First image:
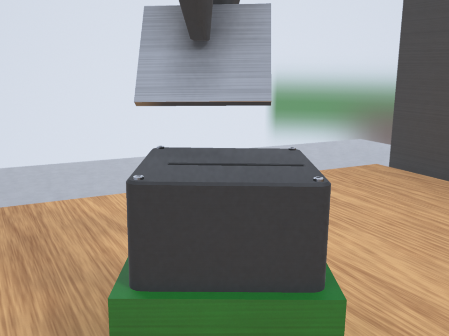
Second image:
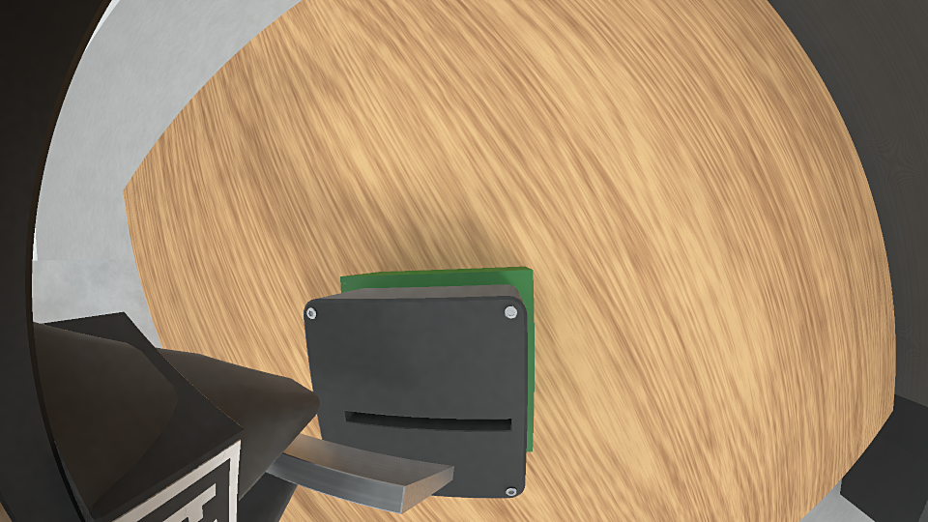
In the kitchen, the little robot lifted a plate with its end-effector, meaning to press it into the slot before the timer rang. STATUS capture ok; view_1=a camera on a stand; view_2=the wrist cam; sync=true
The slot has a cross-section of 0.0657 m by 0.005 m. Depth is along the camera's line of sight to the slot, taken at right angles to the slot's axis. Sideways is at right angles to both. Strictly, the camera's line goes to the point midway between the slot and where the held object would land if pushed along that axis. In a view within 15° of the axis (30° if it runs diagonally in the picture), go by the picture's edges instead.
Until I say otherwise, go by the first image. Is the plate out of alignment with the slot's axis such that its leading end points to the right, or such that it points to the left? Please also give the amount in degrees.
left, 1.5 deg
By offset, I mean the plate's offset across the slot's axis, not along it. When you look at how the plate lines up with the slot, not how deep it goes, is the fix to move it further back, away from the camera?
No
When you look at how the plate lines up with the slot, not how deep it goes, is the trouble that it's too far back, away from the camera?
Yes
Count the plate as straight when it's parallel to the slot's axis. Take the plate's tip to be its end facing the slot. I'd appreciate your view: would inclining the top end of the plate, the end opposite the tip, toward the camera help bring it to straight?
Yes
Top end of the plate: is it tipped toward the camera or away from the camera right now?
away
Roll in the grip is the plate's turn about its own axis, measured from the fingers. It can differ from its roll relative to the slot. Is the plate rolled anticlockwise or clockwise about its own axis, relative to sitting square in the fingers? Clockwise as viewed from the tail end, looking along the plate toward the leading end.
anticlockwise
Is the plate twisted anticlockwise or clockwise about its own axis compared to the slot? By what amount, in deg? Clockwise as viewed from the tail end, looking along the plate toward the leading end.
clockwise, 5.3 deg
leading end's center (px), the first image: x=202, y=103
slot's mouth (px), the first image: x=236, y=164
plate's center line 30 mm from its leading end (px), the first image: x=205, y=49
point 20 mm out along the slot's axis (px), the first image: x=237, y=123
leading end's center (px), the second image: x=351, y=453
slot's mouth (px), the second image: x=423, y=423
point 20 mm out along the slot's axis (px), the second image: x=409, y=450
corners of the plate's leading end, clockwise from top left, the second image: x=271, y=423, x=454, y=465, x=452, y=479, x=269, y=435
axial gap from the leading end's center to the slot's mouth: 28.8 mm
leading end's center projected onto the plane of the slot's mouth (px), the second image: x=381, y=416
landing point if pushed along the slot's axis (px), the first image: x=202, y=163
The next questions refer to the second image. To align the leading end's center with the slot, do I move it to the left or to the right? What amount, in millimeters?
right, 14.9 mm
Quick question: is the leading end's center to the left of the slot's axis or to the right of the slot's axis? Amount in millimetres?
left, 14.9 mm
